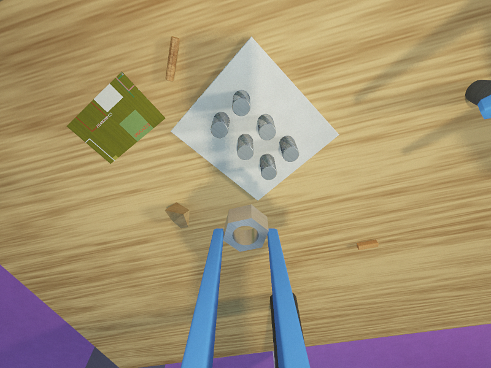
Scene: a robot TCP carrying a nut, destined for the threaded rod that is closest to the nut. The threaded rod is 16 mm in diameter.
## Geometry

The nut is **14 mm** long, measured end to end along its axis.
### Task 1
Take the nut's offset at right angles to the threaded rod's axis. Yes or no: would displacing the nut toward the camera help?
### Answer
Yes
